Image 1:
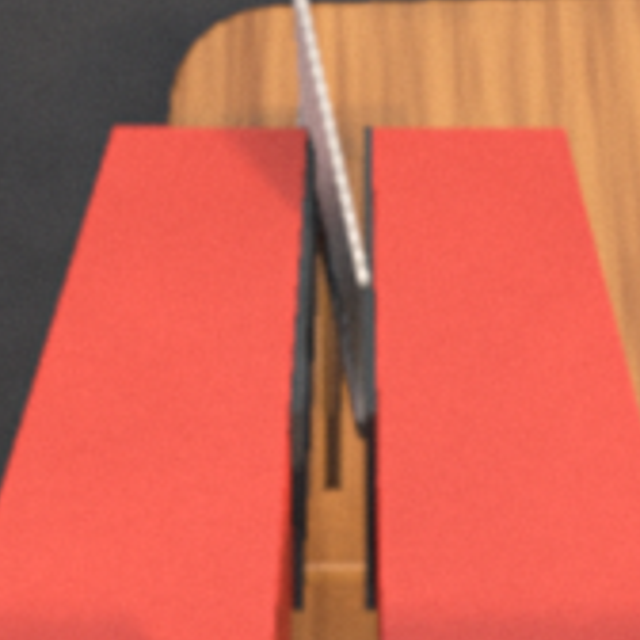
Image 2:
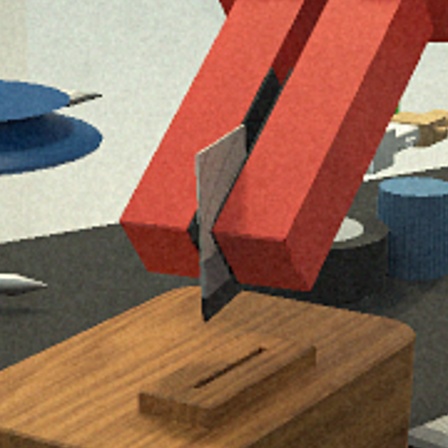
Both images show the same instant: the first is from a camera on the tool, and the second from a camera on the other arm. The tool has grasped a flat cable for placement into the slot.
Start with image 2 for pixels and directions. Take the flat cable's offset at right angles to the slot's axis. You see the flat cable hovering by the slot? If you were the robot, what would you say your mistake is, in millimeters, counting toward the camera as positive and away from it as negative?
-1 mm

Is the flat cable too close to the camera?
No.

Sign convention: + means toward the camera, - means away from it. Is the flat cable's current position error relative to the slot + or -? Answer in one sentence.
The error is -.

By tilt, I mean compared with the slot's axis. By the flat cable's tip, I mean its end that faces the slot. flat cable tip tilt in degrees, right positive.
4

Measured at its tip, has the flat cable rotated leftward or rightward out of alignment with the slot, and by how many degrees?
Rightward, 4°

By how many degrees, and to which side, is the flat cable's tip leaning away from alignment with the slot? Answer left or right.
4 degrees, right
